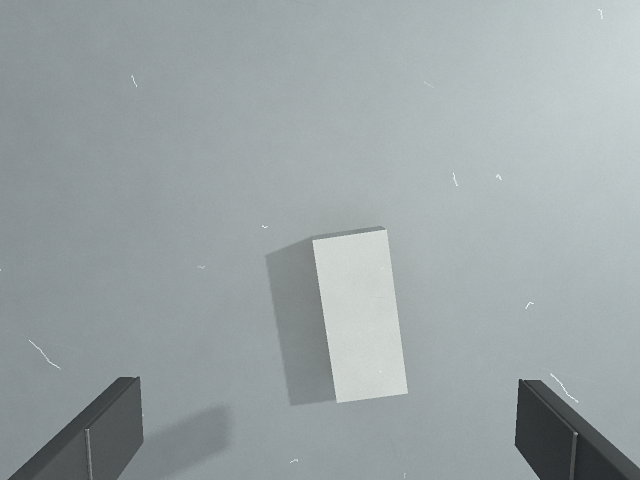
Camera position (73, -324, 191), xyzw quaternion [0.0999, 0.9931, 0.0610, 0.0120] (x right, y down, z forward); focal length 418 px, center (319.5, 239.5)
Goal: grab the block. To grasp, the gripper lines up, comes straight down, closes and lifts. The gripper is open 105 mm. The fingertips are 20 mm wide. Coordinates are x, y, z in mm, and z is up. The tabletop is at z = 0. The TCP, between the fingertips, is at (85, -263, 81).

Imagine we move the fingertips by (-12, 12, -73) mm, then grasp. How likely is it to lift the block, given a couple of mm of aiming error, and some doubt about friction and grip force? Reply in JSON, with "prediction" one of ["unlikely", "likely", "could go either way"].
{"prediction": "likely"}

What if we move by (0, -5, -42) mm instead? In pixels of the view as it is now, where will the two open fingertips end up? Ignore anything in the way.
(186, 340) and (464, 341)

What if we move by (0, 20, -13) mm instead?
(175, 445) and (506, 448)

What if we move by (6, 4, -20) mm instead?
(152, 393) and (471, 395)

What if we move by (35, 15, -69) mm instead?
(141, 373) and (373, 374)

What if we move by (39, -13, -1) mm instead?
(0, 389) and (369, 392)

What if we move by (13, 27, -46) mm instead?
(177, 417) and (440, 419)
